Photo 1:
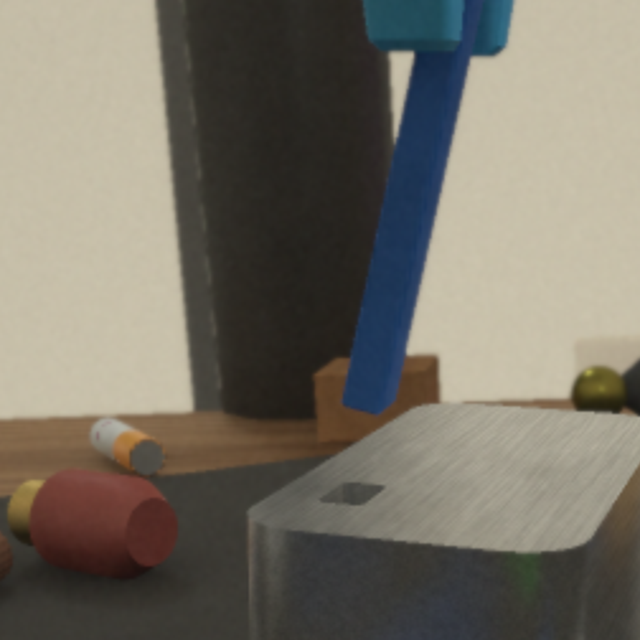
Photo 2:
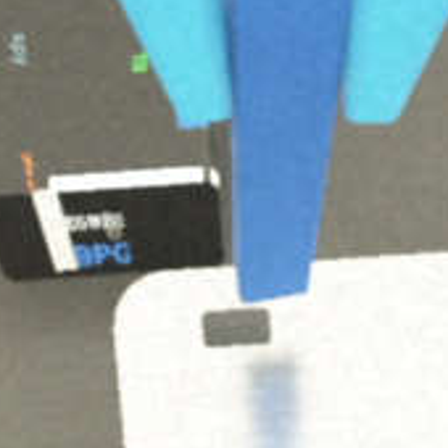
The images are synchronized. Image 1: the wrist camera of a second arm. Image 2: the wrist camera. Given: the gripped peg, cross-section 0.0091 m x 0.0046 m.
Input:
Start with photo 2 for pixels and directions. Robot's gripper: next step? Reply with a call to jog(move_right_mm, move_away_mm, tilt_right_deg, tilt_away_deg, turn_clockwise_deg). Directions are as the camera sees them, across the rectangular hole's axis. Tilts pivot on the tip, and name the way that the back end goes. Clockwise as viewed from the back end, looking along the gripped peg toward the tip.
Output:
jog(-4.8, -0.2, -1, 12, 6)
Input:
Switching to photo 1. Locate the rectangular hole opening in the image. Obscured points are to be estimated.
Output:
[353, 493]
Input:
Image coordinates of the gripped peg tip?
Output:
[368, 403]
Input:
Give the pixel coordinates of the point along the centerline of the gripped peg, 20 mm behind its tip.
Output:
[406, 225]
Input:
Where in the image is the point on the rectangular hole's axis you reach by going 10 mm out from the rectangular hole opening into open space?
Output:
[354, 403]
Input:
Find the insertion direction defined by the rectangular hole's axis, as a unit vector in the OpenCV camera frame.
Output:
[-0.02, 0.97, 0.26]
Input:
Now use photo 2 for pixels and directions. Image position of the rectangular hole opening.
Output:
[236, 327]
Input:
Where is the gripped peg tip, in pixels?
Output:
[271, 281]
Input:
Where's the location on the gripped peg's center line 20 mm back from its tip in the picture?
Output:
[276, 196]
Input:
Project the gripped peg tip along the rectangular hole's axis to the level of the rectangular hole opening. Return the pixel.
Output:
[271, 325]
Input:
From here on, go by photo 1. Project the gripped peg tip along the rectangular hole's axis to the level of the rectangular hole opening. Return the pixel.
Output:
[367, 483]
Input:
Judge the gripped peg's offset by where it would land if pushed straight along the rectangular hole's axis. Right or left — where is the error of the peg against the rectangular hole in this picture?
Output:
Right
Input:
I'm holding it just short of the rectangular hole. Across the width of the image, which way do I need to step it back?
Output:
To the left.
